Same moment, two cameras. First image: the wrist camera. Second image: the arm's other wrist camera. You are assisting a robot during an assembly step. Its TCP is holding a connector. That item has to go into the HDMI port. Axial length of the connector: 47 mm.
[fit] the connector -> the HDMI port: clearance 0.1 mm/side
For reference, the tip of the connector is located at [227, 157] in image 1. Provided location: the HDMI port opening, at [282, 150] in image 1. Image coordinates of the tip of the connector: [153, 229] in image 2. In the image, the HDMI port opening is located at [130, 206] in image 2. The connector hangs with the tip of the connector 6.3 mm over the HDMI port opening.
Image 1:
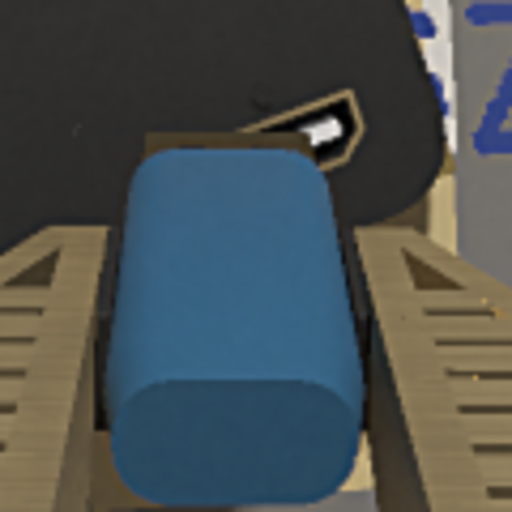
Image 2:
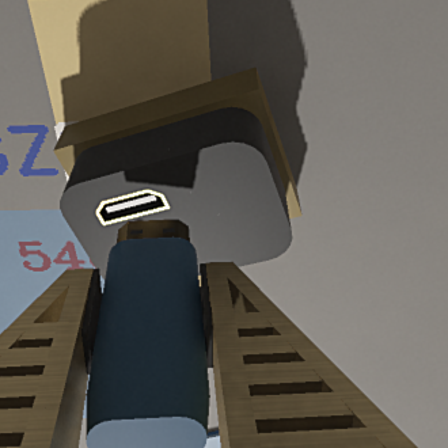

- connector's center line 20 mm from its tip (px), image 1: [230, 254]
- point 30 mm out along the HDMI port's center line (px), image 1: [339, 224]
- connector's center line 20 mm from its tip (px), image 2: [151, 295]
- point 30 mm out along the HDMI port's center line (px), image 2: [104, 325]
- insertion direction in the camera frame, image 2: [0.06, -0.53, 0.85]
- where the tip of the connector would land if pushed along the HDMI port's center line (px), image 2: [156, 208]
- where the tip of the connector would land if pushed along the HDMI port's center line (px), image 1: [220, 144]
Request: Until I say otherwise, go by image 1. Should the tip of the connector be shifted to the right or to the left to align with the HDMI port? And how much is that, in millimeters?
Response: 5.6 mm right
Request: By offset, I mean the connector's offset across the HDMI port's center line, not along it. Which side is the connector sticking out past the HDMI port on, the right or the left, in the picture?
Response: left
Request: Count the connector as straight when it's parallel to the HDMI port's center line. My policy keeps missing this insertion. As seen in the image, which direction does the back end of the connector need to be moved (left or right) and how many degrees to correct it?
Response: Right, 6 degrees
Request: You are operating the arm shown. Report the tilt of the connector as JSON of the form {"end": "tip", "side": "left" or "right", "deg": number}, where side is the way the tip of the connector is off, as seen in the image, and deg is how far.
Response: {"end": "tip", "side": "right", "deg": 6}
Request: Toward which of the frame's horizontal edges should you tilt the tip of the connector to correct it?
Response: Toward the bottom edge
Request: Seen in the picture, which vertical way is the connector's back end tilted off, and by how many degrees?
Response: Down, 10°
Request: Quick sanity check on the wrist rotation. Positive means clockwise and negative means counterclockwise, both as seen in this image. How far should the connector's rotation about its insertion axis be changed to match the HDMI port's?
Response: -19°
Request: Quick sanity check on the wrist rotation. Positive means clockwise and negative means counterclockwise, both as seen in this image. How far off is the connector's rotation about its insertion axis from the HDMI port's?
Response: 19°
